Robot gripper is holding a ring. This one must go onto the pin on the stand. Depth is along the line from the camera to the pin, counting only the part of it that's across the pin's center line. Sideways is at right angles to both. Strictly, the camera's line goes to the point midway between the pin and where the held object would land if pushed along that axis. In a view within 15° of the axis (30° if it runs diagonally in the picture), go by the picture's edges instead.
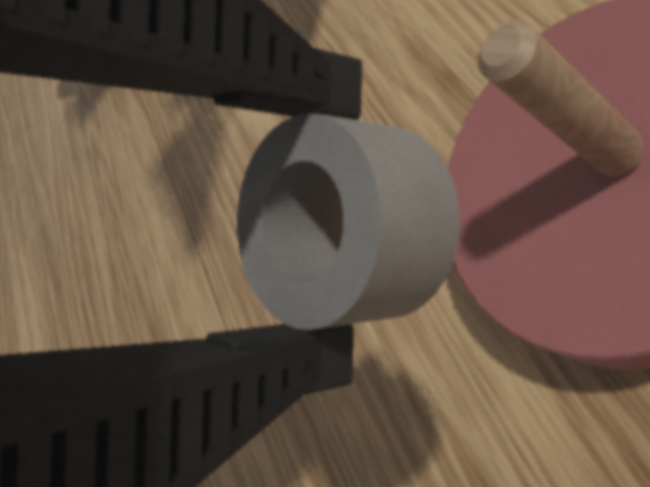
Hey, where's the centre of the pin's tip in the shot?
(500, 45)
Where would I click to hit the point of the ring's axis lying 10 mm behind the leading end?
(339, 221)
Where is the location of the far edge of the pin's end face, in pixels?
(485, 38)
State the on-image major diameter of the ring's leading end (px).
191
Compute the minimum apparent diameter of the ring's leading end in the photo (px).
142
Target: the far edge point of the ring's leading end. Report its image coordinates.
(326, 178)
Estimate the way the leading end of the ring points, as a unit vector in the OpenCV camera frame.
[0.69, 0.02, 0.73]
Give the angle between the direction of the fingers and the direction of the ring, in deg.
0.0
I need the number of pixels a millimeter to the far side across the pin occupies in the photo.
4.2
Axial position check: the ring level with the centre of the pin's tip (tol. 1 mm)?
no
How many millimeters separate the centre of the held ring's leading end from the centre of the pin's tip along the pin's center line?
10.1 mm
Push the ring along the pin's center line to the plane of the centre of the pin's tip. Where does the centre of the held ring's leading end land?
(419, 239)
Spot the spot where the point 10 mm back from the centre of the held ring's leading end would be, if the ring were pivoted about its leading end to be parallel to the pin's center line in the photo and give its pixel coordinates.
(342, 203)
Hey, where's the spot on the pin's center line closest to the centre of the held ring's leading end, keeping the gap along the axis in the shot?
(469, 17)
